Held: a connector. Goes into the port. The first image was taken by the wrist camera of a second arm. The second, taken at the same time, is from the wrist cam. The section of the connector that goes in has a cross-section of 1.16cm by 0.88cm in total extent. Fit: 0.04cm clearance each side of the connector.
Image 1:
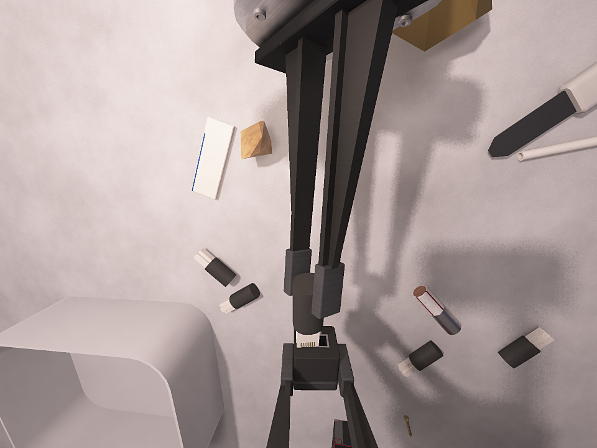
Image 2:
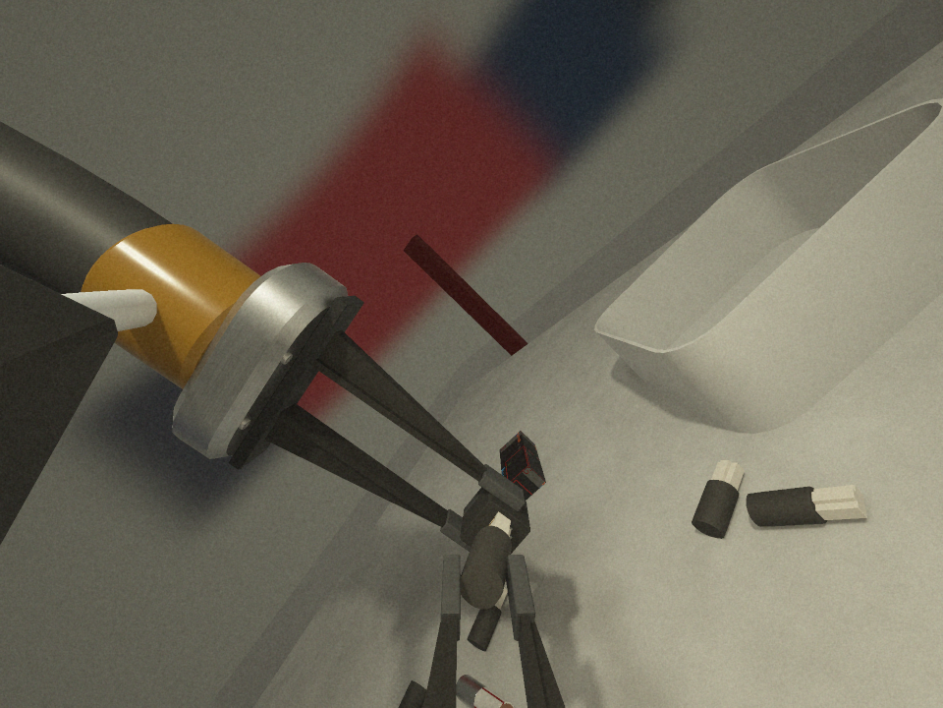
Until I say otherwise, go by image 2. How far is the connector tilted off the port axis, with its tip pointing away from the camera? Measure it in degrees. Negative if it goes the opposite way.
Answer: 7
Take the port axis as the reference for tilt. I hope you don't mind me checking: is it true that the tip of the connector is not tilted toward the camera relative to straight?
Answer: Yes
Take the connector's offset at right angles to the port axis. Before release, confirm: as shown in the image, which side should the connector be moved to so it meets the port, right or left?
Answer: Left
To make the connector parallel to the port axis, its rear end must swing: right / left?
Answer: Right
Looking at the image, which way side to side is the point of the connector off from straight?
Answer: Right
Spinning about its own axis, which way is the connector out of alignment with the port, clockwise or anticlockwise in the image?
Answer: It's out anticlockwise.
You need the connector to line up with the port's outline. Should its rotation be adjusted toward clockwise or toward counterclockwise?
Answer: It should be adjusted toward clockwise.
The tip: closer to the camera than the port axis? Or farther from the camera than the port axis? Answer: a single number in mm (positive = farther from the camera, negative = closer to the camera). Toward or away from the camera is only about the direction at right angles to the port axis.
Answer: -5
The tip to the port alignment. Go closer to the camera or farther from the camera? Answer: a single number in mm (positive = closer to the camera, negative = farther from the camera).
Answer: -5
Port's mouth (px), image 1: (315,340)
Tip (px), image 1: (307,341)
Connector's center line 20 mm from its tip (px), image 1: (308,316)
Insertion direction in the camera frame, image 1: [-0.02, 0.94, 0.33]
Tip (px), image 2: (497,526)
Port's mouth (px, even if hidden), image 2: (495,534)
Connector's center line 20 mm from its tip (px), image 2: (490,550)
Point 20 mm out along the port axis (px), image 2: (495,566)
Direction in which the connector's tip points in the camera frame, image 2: [0.20, -0.06, 0.98]
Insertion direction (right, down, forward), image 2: [0.06, -0.17, 0.98]
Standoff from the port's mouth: 1 mm
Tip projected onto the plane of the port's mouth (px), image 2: (497,524)
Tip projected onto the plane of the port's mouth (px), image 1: (307,343)
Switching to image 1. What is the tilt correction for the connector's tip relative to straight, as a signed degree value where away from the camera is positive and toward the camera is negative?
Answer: -11°
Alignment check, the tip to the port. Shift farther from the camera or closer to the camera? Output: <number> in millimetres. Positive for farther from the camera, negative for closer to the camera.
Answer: 3
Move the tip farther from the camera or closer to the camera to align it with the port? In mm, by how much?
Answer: 3 mm farther
